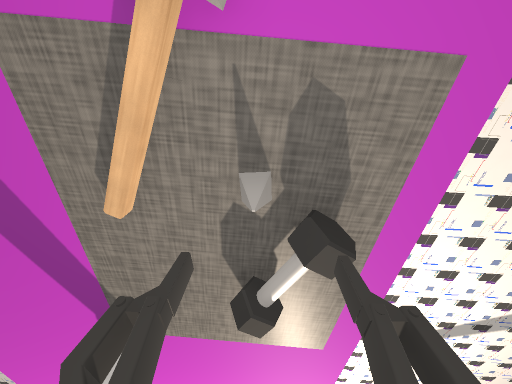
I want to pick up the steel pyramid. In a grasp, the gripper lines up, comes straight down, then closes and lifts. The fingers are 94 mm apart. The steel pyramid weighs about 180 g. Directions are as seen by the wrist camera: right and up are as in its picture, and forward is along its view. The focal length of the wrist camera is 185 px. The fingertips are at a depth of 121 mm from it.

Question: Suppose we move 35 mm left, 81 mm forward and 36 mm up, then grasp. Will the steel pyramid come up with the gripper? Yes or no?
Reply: Yes

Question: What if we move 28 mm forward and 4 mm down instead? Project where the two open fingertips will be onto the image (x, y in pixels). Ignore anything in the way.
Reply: [203, 253] and [320, 255]

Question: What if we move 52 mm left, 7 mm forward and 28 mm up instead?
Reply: [122, 217] and [255, 219]
